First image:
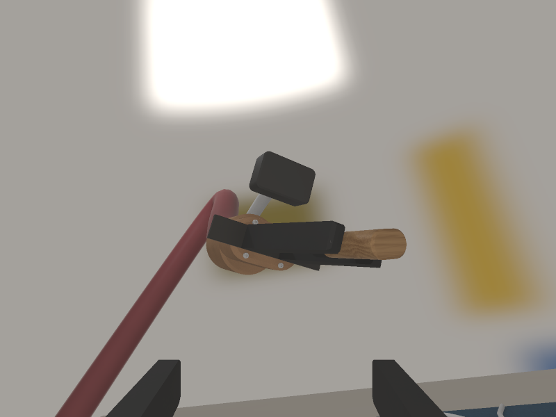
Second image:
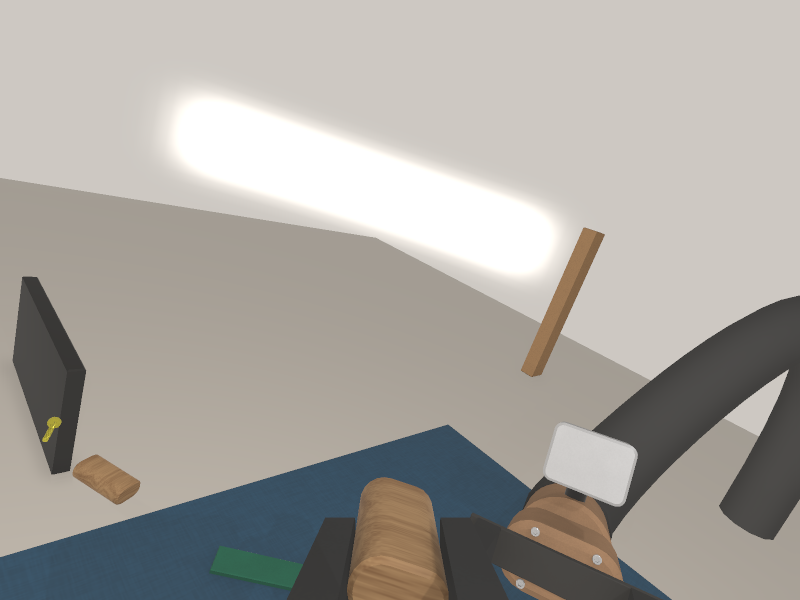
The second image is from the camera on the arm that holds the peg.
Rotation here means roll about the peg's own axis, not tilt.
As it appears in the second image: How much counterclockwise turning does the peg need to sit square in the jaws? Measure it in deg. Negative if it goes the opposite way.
+18.8

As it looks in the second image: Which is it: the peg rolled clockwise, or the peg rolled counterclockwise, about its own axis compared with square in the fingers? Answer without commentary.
clockwise
